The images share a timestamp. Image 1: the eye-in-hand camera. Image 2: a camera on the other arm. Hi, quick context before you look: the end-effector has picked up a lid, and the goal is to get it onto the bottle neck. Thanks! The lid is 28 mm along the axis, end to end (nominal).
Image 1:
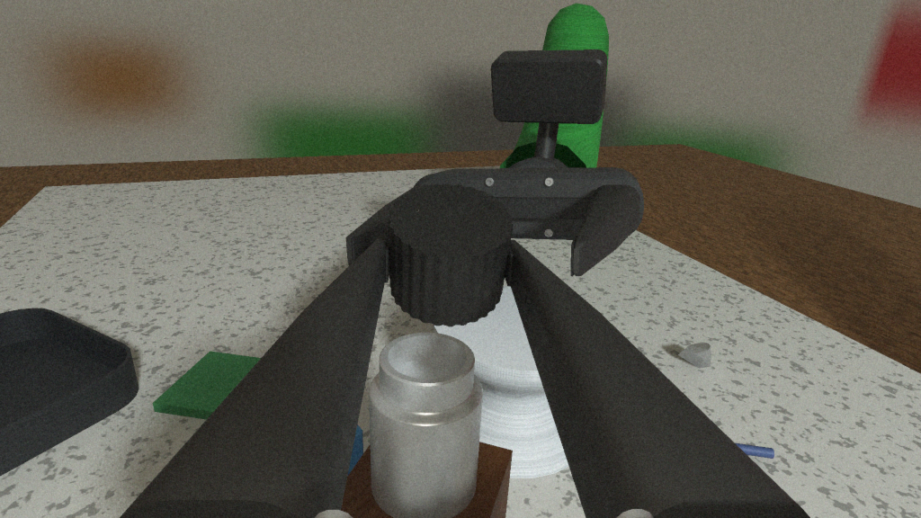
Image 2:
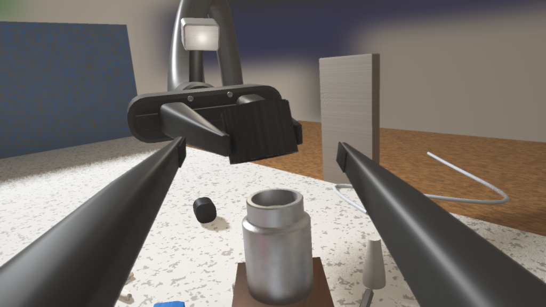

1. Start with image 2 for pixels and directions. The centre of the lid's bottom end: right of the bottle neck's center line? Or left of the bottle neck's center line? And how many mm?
4.1 mm left
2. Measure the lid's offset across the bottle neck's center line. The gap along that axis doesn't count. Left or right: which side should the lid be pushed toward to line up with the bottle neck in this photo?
right
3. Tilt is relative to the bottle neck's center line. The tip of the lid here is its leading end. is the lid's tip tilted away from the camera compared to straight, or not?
no
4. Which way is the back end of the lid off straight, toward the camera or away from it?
Away from the camera, by 16°.
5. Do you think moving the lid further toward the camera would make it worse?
Yes
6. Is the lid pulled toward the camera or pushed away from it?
pulled
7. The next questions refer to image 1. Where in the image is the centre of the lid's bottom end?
(446, 285)
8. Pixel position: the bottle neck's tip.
(427, 355)
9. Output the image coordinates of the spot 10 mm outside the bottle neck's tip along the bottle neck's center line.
(427, 331)
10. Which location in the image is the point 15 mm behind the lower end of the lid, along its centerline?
(448, 251)
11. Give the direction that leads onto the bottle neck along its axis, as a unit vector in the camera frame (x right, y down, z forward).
[-0.05, 0.92, 0.38]
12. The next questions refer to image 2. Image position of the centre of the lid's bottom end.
(264, 158)
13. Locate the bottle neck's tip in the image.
(274, 197)
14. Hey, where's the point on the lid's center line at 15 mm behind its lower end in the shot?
(259, 131)
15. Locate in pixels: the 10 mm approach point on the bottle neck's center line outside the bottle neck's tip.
(273, 181)
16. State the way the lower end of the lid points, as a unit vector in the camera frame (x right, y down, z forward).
[0.19, 0.98, -0.05]
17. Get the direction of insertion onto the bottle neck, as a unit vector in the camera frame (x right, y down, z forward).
[0.07, 0.97, 0.23]
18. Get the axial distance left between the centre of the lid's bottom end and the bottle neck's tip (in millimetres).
25.7
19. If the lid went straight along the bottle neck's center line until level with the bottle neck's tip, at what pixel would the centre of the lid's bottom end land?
(267, 201)
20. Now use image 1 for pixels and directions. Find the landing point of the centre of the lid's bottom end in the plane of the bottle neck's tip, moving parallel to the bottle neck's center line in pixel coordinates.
(443, 349)
